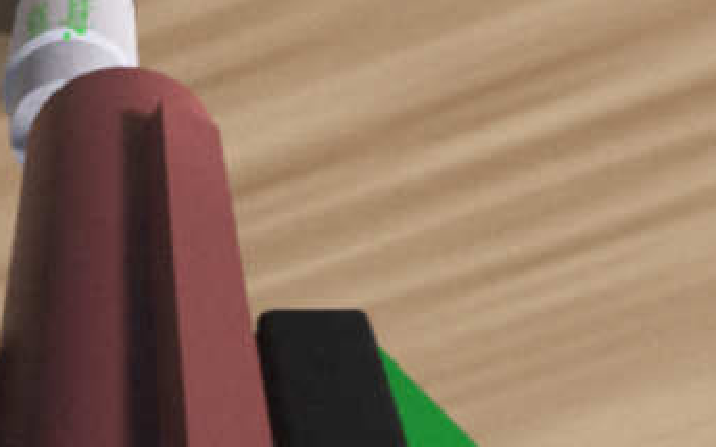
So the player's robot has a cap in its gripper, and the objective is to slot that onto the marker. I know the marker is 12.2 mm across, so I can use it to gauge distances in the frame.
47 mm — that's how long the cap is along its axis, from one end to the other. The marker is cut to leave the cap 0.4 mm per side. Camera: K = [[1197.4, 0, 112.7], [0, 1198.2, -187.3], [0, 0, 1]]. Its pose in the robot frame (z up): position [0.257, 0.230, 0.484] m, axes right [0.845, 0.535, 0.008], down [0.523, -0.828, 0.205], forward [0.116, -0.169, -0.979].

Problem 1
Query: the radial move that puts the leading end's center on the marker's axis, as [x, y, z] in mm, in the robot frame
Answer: [-1.3, -7.2, 0.0]
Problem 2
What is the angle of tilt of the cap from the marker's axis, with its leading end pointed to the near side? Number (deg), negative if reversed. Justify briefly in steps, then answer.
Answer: If it were straight, the cap would be seen about 28° from end-on
It's seen about 30° from end-on
Its back end leans 30 - 28 = 2° to the far side, so its leading end points to the near side
Answer: 2
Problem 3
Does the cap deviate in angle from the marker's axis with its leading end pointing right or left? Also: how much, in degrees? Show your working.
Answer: Leading end at (122, 153)
30 mm back along its center line: (126, 425)
If it were straight, that would be at (131, 406)
The difference has a component of 4.7 px left
At about 17.46 px/mm, that's 4.7 / 17.46 = 0.3 mm
Its back end leans asin(0.3 / 30) = 1° that way, so its leading end points right
Answer: right, 1°
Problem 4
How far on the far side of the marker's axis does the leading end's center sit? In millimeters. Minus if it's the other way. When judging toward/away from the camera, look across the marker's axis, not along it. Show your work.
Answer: Leading end at (122, 153), marker at (66, 164)
Gap along the axis ≈ 8.3 mm
Pushed straight on, it lands at (121, 107)
Its miss has a component of 57.5 px to the near side
Scale that way ≈ 10.4 px/mm
Offset = 57.5 / 10.4 = 5.5 mm
Answer: -5.5
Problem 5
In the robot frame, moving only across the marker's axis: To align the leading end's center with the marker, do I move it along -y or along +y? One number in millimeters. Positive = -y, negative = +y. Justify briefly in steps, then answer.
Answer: Move right ≈ -4.8 mm, along [0.85, 0.52, 0.00]
Move to the far side ≈ 5.5 mm, along [0.52, -0.85, 0.00]
y: -4.8 × 0.52 + 5.5 × -0.85 = -7.2 mm
Answer: 7.2
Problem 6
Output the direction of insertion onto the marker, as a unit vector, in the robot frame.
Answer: [0.00, 0.00, -1.00]
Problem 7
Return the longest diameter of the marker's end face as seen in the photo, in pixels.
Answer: 41 px
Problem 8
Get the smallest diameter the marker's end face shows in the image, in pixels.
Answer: 37 px
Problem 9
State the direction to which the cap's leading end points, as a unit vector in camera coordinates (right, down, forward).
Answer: [0.00, -0.25, 0.97]
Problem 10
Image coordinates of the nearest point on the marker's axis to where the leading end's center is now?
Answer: (62, 213)
